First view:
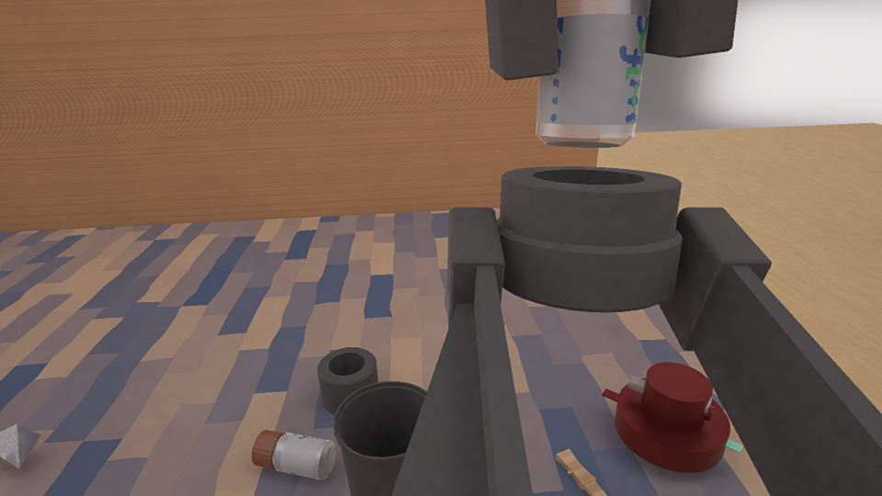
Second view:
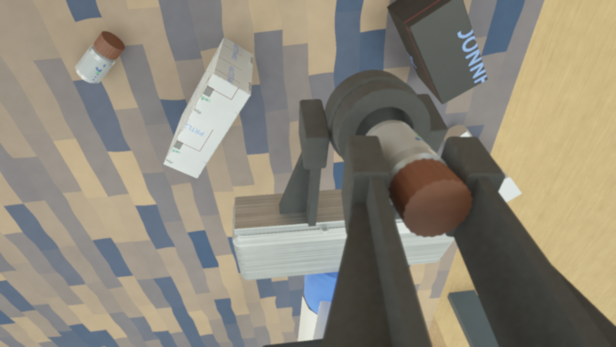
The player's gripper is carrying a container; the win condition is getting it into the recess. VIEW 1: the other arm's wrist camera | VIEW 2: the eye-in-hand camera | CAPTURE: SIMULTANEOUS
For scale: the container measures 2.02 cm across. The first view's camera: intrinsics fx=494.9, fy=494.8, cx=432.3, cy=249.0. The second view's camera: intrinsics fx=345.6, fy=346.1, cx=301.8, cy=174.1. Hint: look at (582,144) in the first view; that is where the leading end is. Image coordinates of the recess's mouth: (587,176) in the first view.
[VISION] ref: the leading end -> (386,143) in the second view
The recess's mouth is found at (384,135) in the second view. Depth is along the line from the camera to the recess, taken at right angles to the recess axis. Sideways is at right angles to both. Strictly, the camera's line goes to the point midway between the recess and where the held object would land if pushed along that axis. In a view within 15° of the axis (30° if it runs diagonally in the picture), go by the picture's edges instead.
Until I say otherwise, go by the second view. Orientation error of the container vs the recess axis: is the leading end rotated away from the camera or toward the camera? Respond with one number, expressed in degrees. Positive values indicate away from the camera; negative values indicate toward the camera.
-0.5

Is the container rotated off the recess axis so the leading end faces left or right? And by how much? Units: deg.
0.0°
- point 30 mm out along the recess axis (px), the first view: (600,28)
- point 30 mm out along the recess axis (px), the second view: (414,173)
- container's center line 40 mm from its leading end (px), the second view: (434,205)
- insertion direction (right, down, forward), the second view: [-0.11, -0.50, 0.86]
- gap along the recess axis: 6.9 mm
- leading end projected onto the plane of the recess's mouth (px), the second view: (380,136)
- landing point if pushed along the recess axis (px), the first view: (580,176)

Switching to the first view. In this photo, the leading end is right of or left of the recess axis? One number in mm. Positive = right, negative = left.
-1.5

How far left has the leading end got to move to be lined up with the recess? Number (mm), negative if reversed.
-1.5
